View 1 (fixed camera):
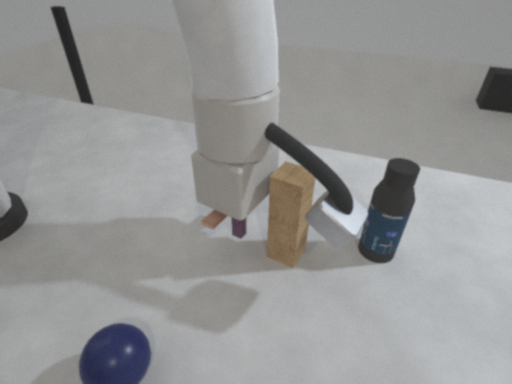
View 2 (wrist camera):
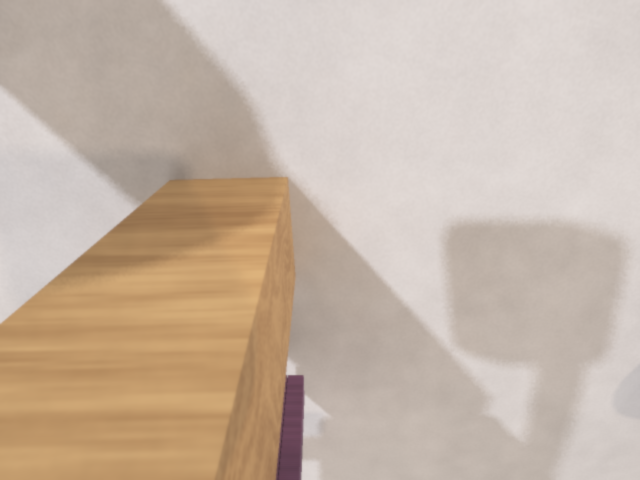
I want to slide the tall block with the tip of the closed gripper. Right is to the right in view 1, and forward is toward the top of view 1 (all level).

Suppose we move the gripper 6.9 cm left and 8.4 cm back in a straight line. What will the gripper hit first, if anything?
Nothing
